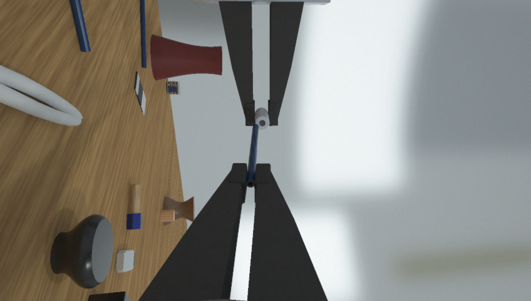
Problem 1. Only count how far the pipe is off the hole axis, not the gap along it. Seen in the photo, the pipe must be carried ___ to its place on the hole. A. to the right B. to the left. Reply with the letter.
A

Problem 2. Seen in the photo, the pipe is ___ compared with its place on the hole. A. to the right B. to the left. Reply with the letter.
B

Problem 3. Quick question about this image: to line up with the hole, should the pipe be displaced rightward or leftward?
It should be displaced rightward.

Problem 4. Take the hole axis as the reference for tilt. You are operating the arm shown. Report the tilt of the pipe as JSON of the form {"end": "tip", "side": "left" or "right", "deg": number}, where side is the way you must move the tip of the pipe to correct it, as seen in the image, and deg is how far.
{"end": "tip", "side": "left", "deg": 2.4}

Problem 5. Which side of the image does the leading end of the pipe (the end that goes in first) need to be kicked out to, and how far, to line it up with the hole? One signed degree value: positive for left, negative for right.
2.4°

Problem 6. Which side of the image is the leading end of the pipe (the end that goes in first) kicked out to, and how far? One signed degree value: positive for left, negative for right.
-2.4°

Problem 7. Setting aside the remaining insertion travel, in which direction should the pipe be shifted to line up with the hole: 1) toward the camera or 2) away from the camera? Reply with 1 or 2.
1

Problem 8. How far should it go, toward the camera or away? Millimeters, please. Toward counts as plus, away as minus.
+2.2 mm

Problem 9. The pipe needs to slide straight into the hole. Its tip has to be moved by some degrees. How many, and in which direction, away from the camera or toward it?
2.2 degrees, toward the camera.

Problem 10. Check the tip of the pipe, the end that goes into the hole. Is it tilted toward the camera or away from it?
Away from it
